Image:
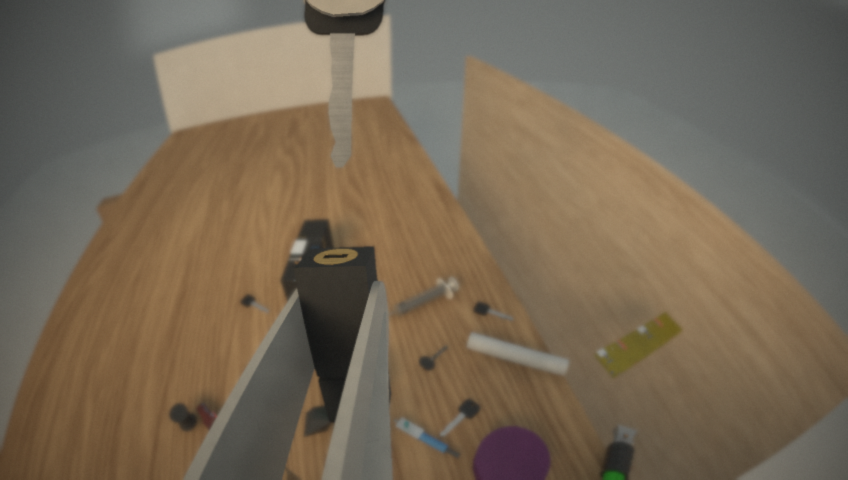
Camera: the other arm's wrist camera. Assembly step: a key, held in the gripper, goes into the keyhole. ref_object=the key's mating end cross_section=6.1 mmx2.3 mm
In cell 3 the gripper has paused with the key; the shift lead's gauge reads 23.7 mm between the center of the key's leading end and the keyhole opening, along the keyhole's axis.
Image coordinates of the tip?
[339, 166]
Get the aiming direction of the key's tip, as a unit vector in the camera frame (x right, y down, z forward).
[-0.05, 0.94, 0.35]
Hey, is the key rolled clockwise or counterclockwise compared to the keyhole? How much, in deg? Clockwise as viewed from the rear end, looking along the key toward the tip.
counterclockwise, 14°
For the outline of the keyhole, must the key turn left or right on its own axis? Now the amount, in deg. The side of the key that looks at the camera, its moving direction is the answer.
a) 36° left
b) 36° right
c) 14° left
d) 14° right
c
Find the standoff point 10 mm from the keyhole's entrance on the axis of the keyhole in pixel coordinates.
[331, 220]
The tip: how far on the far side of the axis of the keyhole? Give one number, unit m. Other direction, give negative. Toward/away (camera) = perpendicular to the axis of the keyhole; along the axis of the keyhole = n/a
0.000
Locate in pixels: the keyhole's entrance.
[335, 256]
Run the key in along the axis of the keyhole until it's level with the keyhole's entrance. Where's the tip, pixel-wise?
[348, 254]
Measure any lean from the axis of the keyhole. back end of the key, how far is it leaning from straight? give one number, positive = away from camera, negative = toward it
-4°
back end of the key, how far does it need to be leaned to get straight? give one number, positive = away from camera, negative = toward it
+4°
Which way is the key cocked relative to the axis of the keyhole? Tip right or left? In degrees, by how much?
left, 4°
